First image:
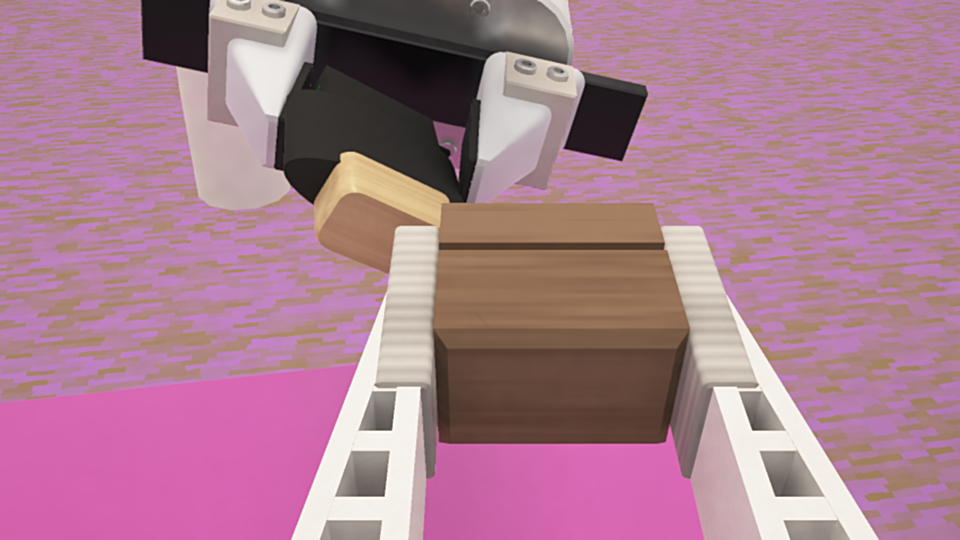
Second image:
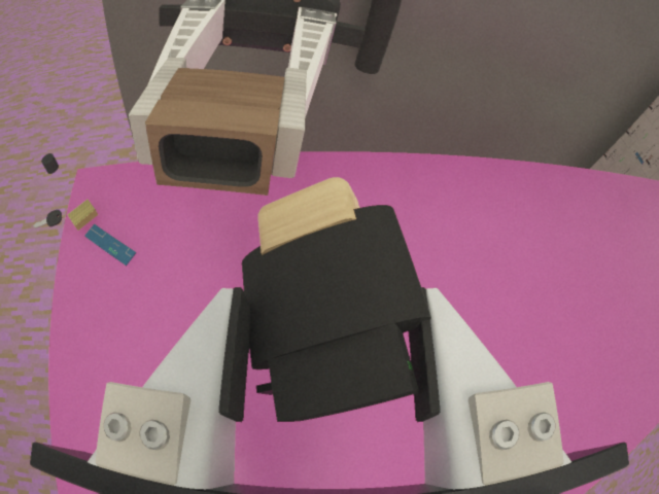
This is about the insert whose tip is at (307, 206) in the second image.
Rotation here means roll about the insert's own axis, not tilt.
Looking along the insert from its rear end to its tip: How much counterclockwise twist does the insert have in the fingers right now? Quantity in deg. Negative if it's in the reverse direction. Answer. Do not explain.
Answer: 21
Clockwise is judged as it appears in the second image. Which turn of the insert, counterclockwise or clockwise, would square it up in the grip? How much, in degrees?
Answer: clockwise, 21 deg
